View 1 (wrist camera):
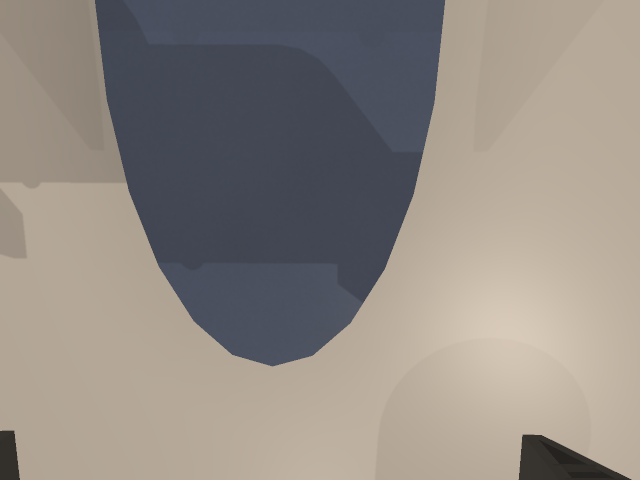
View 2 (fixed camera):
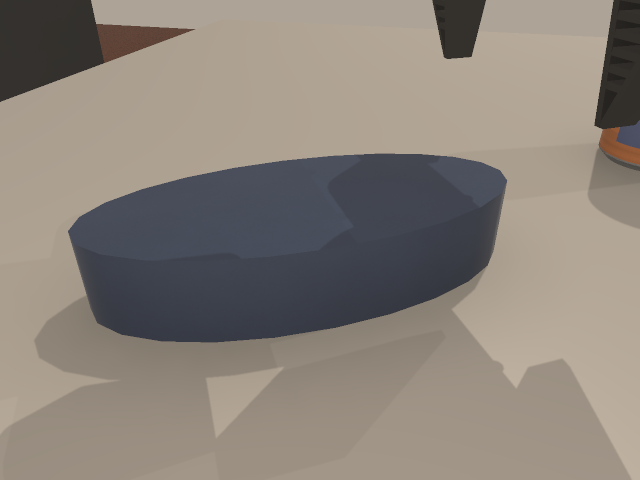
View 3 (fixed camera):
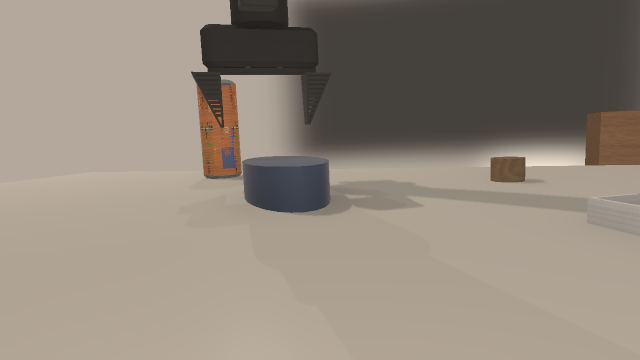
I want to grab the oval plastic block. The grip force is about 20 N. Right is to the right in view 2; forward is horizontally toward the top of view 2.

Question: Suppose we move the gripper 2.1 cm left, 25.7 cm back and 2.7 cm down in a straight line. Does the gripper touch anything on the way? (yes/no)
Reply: no
